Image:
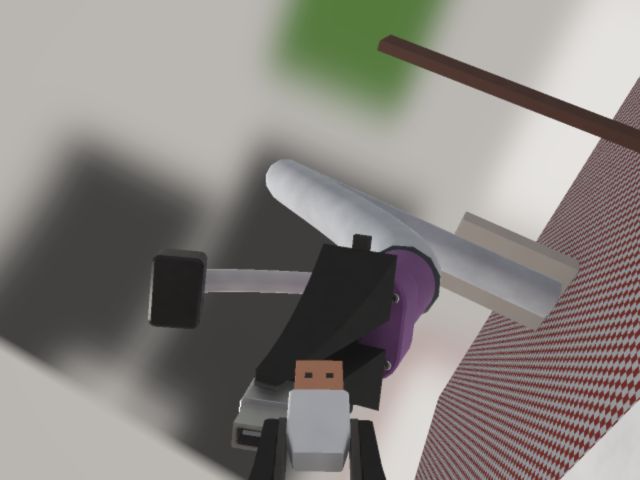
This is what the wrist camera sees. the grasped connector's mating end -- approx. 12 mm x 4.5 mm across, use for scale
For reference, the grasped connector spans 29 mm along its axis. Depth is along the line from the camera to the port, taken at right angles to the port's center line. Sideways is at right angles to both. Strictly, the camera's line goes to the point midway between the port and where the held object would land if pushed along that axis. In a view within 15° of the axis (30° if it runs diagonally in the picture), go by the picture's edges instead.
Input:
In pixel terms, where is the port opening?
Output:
(258, 438)
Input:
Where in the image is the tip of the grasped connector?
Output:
(319, 366)
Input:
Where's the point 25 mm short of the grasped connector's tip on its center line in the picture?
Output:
(318, 445)
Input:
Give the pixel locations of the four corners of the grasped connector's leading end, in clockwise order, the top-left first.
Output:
(296, 359), (342, 360), (341, 373), (296, 372)
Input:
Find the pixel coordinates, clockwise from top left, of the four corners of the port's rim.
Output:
(237, 427), (280, 433), (279, 450), (236, 443)
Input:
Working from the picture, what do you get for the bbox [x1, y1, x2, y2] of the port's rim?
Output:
[236, 427, 280, 450]
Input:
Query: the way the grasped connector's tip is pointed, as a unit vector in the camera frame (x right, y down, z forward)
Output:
[0.01, -0.48, 0.88]
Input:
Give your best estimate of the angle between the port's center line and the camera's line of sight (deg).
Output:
32 degrees
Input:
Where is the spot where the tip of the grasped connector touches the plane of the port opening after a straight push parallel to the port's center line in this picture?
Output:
(322, 356)
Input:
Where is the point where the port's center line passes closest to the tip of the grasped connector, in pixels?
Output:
(252, 451)
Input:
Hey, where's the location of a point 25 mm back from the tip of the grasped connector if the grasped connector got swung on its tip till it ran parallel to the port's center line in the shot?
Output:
(305, 410)
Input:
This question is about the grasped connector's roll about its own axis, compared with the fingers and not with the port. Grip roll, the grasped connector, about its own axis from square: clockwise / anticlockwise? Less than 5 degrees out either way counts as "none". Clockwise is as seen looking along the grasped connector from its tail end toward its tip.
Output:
none
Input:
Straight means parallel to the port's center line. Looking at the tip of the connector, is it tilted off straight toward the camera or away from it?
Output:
Toward
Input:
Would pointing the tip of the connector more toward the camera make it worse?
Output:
Yes
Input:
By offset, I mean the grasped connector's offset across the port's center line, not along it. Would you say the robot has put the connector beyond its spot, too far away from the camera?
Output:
No
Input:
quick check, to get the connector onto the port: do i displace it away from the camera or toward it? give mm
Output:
away from the camera, 30 mm
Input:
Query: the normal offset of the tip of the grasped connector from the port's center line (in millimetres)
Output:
31 mm
